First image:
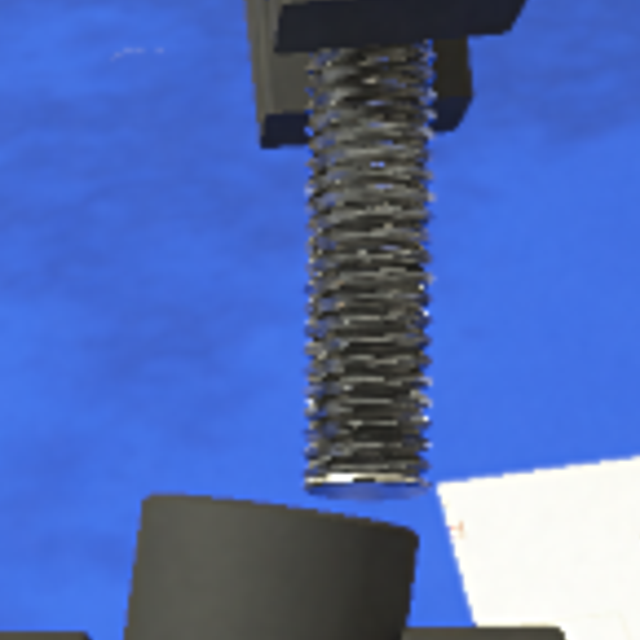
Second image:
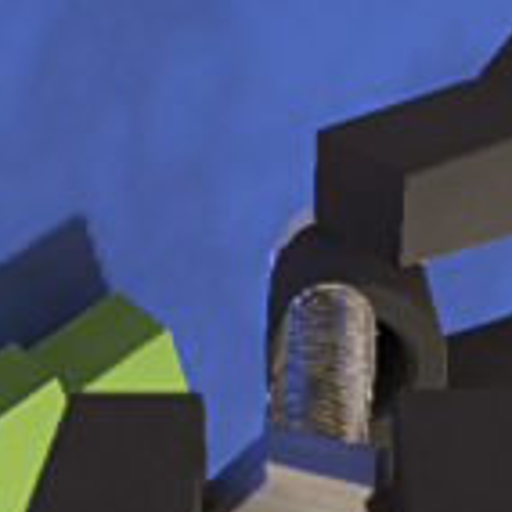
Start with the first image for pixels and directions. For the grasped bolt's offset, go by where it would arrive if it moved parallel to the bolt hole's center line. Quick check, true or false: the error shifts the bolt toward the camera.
False
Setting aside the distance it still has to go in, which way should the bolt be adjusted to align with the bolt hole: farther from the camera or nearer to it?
Nearer
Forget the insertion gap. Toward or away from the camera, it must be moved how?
Toward the camera
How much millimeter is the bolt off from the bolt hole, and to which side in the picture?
4.8 mm to the right
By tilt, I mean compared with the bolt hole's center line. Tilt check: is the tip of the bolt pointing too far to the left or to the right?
right
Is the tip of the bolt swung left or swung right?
It's swung right.
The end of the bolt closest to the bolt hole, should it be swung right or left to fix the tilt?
It should be swung left.
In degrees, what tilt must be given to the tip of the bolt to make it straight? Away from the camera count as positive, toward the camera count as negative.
+4°
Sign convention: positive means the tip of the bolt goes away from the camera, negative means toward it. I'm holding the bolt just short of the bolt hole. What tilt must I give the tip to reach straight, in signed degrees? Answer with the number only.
4
